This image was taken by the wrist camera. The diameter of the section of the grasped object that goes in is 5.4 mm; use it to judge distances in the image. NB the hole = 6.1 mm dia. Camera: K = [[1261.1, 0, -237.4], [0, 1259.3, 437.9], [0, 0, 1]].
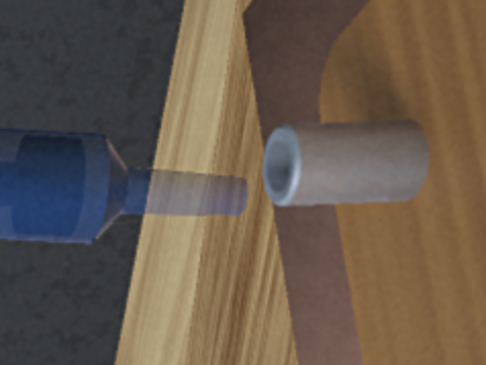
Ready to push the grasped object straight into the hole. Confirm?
Not yet. Tilt the grasped object's rear end 5° down in the image and 4° toward the camera, pivoting on its tip. Move the grasped object 3.3 mm up in the image and 2.1 mm toward the camera. Then push it straight in.
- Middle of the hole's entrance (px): [278, 165]
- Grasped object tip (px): [241, 196]
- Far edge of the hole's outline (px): [266, 166]
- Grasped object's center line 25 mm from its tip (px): [21, 184]
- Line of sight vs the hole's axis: 66°
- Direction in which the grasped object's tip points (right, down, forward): [1.00, 0.06, -0.01]
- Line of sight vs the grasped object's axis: 71°
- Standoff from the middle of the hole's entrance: 3.2 mm
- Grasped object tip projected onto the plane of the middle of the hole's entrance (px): [269, 195]
